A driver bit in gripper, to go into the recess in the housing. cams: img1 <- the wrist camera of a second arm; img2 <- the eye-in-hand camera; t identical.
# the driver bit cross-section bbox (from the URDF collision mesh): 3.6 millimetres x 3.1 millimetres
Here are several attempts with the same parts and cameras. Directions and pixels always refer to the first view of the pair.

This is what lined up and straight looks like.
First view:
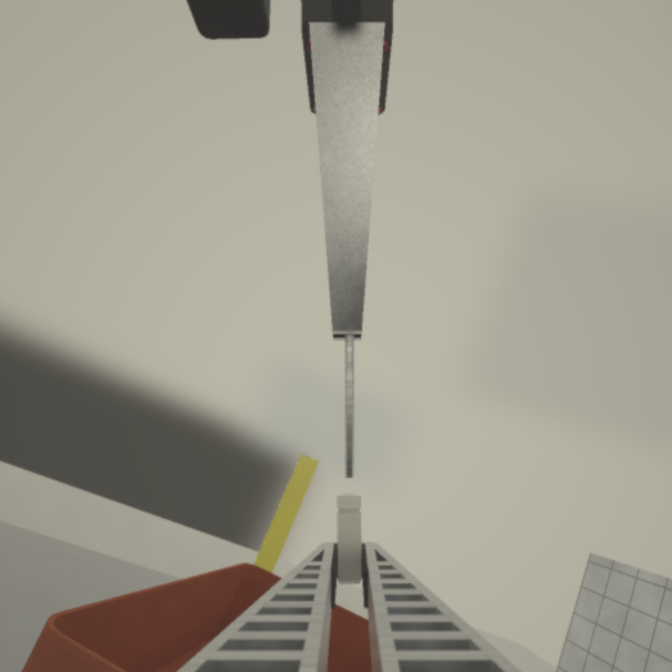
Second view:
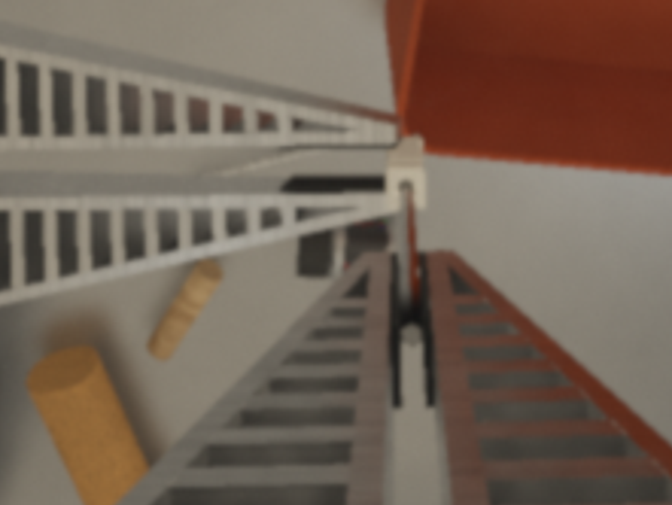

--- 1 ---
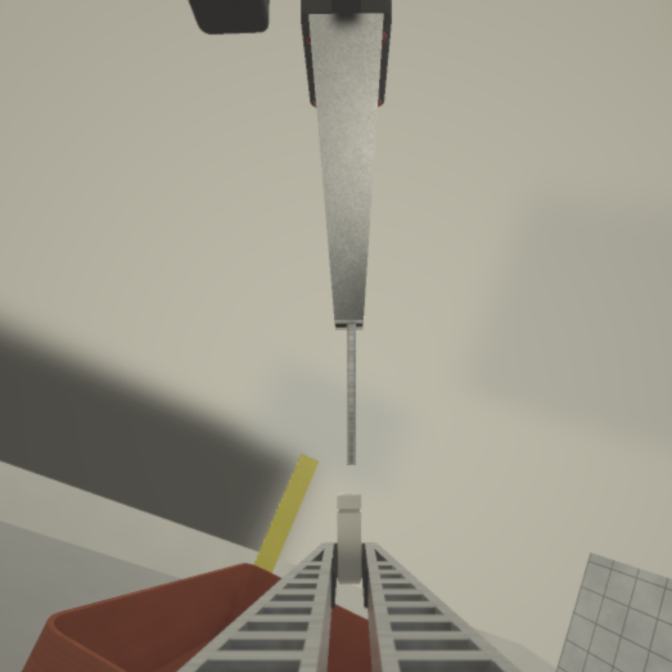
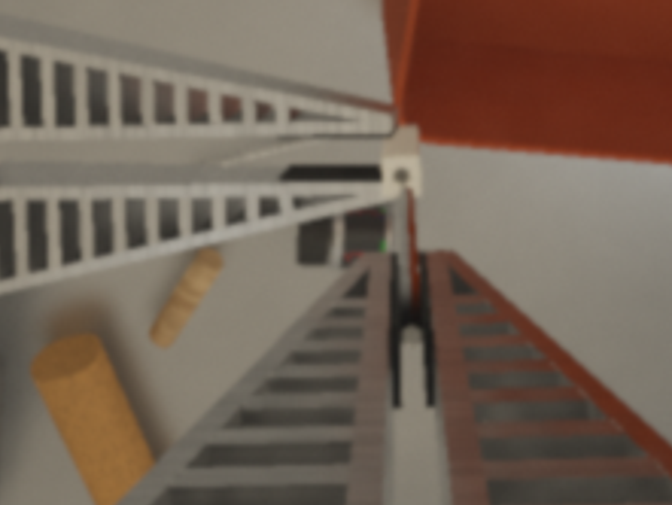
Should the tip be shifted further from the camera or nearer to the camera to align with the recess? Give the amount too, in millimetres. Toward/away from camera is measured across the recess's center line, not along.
1 mm nearer
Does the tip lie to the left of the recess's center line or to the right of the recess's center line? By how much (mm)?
1 mm right
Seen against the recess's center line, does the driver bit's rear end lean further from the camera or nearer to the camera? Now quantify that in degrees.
0 degrees
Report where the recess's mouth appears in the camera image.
(349, 493)

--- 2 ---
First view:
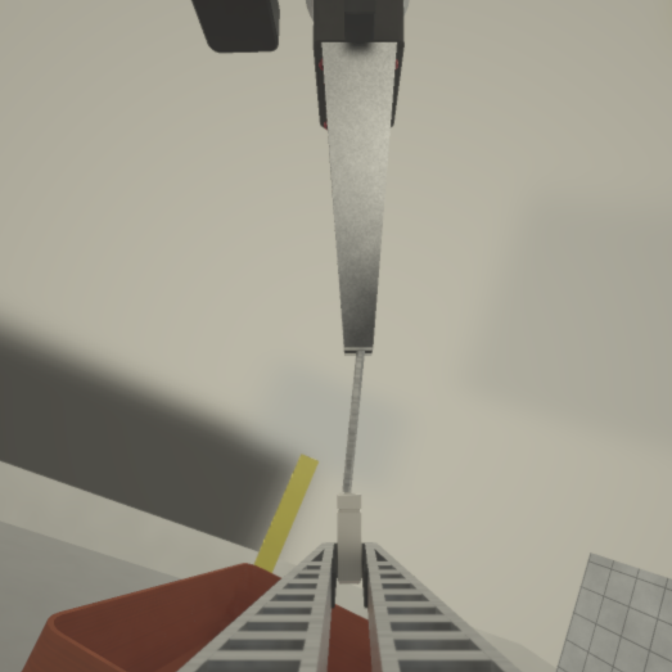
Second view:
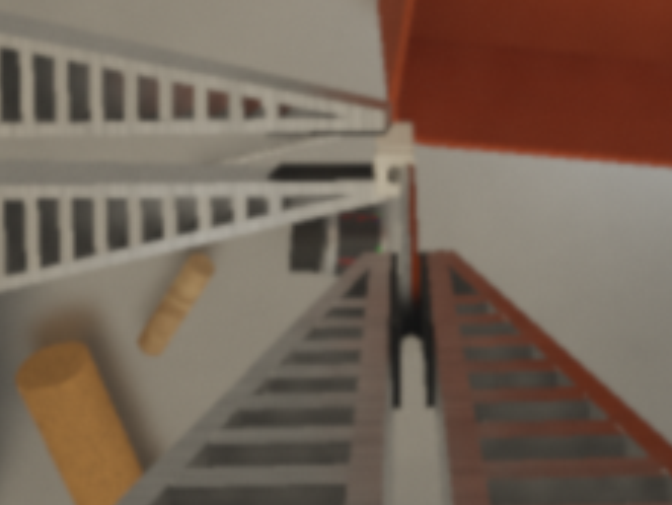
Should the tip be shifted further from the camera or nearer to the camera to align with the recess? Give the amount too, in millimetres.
3 mm nearer
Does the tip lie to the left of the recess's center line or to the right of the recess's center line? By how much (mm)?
1 mm left
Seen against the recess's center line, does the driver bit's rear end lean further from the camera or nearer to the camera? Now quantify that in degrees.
0 degrees
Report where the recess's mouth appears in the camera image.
(349, 493)
